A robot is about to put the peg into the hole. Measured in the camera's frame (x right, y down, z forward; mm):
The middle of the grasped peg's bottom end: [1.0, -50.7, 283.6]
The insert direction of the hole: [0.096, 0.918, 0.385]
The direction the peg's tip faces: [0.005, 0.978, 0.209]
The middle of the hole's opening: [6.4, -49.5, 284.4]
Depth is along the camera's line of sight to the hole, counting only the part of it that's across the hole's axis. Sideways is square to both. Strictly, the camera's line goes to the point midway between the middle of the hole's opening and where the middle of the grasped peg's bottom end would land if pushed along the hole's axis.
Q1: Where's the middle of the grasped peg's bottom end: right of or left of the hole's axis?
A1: Left
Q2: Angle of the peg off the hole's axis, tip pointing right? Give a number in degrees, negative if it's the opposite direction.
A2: -5.2
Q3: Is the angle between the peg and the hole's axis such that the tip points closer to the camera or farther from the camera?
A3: Closer
